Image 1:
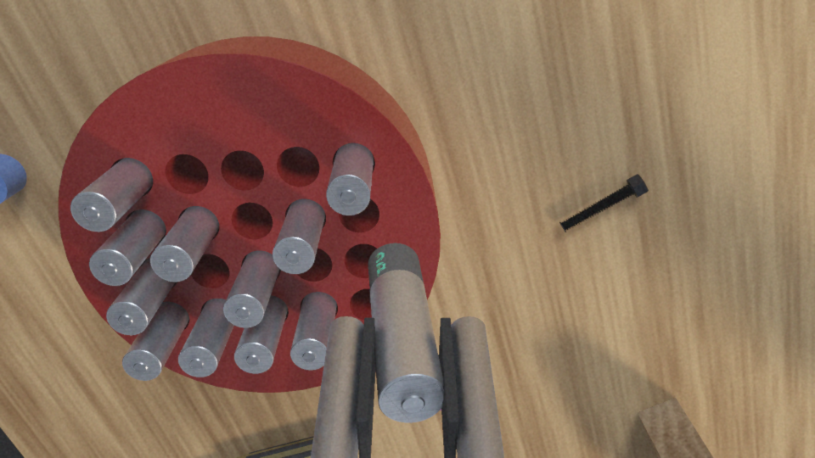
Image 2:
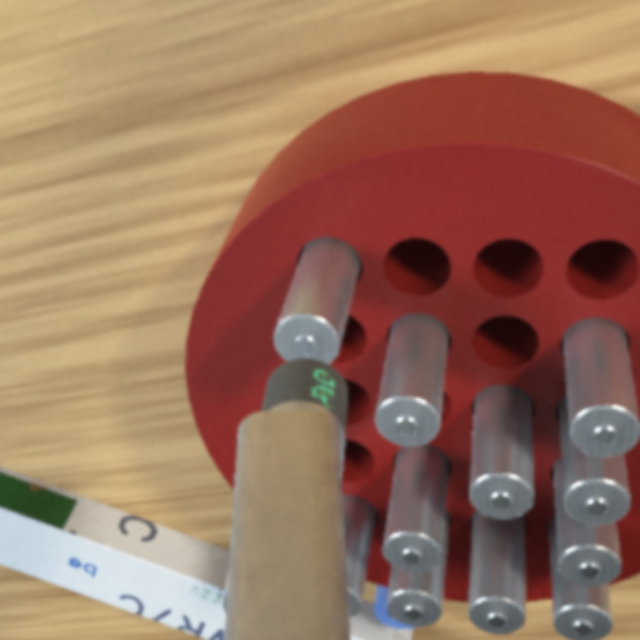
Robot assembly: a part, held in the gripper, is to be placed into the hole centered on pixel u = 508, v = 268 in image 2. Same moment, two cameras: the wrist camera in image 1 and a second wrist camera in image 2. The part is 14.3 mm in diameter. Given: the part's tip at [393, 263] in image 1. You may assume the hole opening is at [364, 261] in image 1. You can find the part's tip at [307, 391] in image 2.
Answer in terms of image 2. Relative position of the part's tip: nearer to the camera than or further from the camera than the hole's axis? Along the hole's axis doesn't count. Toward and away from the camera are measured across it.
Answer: nearer
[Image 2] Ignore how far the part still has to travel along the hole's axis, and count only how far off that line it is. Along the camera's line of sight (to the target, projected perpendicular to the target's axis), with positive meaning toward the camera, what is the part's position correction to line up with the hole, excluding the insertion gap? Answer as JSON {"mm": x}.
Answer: {"mm": -9.4}
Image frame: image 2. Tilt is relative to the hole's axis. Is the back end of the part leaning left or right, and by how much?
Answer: Right, 5°
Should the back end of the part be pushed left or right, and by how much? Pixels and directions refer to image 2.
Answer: Left, 5°
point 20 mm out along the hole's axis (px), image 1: [361, 286]
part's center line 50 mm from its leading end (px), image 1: [412, 400]
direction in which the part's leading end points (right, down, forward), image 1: [-0.10, -0.52, 0.85]
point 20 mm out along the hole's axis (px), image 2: [507, 317]
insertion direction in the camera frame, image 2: [0.19, -0.57, 0.80]
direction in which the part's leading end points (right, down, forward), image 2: [0.09, -0.51, 0.86]
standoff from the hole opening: 66.0 mm
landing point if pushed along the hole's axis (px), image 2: [357, 213]
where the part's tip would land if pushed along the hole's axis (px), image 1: [392, 179]
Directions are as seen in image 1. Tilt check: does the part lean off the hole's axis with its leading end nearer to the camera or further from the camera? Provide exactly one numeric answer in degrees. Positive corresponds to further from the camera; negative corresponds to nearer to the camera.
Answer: -5
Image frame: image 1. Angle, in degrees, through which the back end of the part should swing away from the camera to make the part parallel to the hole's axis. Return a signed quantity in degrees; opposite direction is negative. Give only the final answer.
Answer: -5
